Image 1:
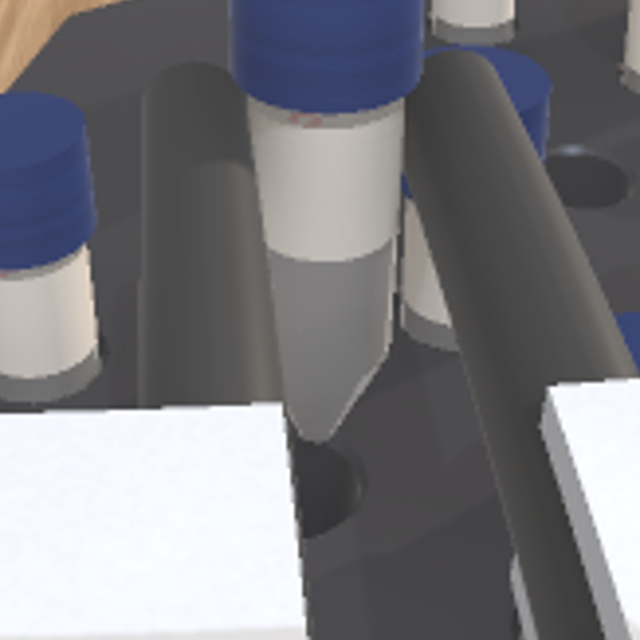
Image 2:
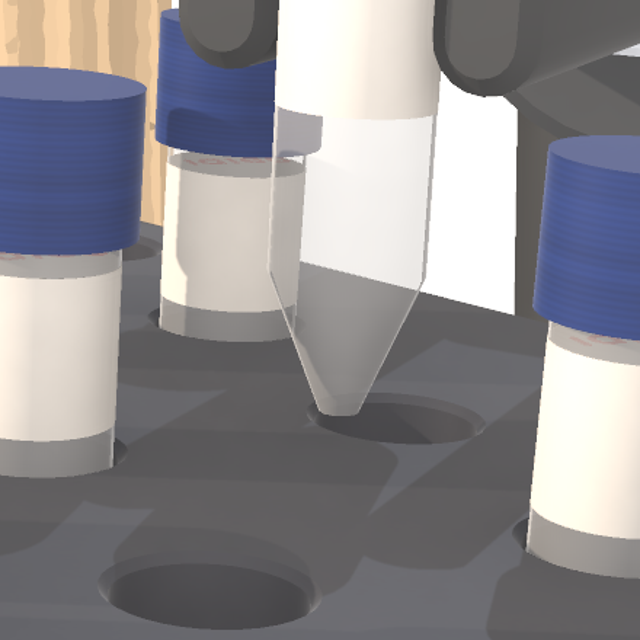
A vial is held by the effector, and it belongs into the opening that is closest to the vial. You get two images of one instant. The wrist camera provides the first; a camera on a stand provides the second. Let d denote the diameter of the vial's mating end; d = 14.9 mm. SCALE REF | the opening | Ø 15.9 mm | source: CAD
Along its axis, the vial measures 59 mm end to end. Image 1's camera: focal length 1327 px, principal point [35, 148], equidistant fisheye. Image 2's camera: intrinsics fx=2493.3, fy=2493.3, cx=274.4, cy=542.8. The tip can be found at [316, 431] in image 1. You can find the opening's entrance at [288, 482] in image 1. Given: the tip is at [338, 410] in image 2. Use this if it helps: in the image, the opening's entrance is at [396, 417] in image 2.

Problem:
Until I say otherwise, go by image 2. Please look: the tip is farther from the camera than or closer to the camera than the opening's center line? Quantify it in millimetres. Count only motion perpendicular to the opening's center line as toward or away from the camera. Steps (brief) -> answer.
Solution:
Image 2: tip at [338, 410], opening at [396, 417]
Image 1: tip at [316, 431], opening at [288, 482]
Let g be the gap along the axis, d the offset away from image 2's camera, and s the offset to the right in image 2
s ≈ -5.6 mm
In image 2 it looks 0.2 mm out along the axis: 0.96 g + 0.28 d = 0.2
In image 1 it looks 5.8 mm out along the axis: 0.71 g - 0.64 d - 0.3 s = 5.8
Solving: g = 1.6 mm, d = -4.7 mm
So: 4.7 mm closer
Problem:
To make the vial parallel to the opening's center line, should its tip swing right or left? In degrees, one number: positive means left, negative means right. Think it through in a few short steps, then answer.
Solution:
Tip at [338, 410]
30 mm back along its center line: [357, 94]
If it were straight, that would be at [362, 95]
The difference has a component of 5.1 px left
At about 10.96 px/mm, that's 5.1 / 10.96 = 0.5 mm
Its rear end leans asin(0.5 / 30) = 1° that way, so its tip points right
So: 1
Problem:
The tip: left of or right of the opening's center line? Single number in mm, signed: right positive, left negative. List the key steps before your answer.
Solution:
Tip at [338, 410], opening at [396, 417]
Gap along the axis ≈ 1.6 mm
Pushed straight in, it lands at [337, 426]
Its miss has a component of 57.9 px left
Scale that way ≈ 10.4 px/mm
Offset = 57.9 / 10.4 = 5.6 mm
So: -5.6
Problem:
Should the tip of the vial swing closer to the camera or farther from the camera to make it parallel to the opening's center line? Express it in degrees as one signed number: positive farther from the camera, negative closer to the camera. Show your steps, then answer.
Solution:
If it were straight, the vial would be seen about 74° from end-on
It's seen about 75° from end-on
Its rear end leans 75 - 74 = 1° farther from the camera, so its tip points closer to the camera
So: 1
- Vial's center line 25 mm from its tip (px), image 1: [322, 250]
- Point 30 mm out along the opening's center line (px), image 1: [288, 260]
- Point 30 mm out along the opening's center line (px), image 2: [421, 108]
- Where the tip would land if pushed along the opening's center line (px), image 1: [315, 441]
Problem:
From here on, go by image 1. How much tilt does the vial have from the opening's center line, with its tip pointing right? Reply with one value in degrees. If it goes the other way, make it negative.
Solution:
-1
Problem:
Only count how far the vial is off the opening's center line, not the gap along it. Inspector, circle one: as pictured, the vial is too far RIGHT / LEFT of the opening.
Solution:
Right
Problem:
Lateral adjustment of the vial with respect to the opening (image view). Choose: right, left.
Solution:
Left
